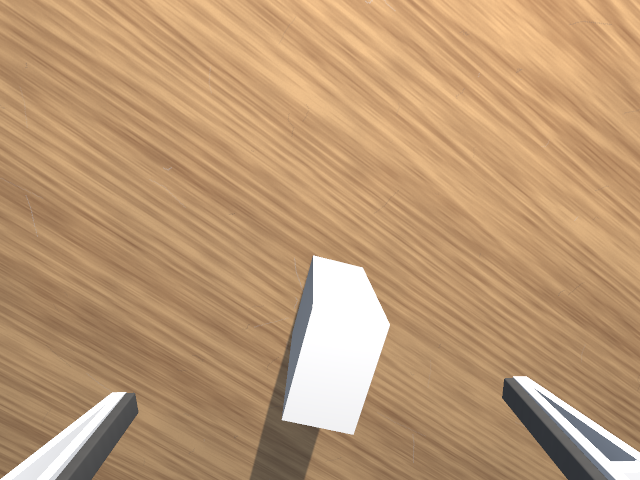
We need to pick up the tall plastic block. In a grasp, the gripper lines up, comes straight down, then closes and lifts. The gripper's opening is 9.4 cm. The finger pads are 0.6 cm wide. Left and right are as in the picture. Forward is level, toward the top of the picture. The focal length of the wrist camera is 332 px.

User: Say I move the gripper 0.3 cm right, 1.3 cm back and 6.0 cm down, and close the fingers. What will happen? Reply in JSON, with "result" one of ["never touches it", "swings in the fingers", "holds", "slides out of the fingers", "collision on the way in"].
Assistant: {"result": "holds"}

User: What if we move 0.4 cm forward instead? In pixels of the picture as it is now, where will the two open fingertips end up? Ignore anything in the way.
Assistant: (136, 389) and (503, 375)
